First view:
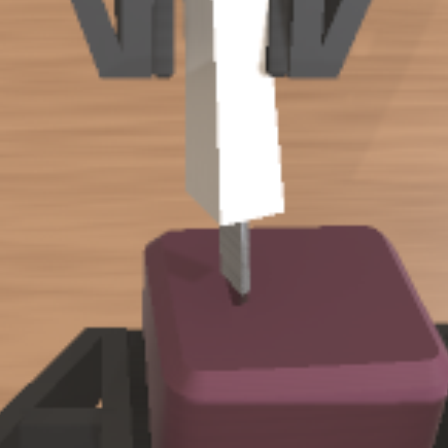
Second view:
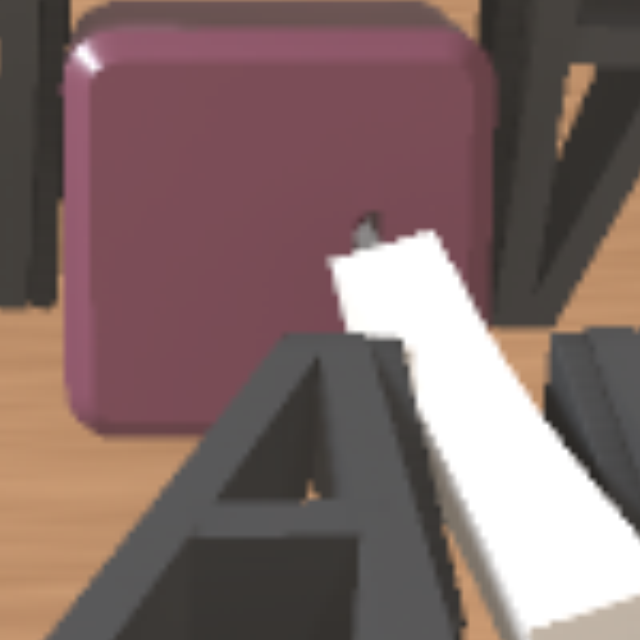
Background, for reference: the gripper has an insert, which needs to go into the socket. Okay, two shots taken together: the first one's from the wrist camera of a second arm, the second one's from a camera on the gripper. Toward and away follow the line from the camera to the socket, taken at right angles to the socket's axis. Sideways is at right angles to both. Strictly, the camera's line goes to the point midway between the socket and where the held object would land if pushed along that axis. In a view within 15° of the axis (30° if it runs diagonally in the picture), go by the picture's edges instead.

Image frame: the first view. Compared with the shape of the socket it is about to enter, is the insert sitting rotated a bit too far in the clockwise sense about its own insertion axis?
No
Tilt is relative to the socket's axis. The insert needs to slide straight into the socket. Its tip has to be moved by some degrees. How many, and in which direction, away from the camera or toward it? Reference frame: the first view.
4 degrees, away from the camera.
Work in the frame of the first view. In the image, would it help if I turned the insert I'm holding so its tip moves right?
No
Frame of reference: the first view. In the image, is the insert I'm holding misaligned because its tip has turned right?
Yes
